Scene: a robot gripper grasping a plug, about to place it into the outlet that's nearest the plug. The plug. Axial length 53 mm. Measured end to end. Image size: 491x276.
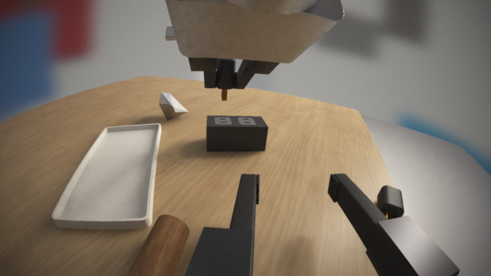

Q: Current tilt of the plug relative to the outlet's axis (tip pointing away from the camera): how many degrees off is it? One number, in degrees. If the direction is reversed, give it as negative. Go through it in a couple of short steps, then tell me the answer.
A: If it were straight, the plug would be seen about 75° from end-on
It's seen about 75° from end-on
Its top leans 75 - 75 = 0°
Answer: 0
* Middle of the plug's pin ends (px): (223, 99)
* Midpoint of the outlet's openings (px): (222, 120)
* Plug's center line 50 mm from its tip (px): (226, 61)
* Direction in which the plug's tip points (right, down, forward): [-0.08, 0.90, 0.43]
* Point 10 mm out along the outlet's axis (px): (223, 113)
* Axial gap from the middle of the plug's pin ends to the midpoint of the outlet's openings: 29.5 mm
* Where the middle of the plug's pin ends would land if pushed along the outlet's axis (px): (223, 120)
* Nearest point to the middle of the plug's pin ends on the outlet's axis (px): (223, 99)
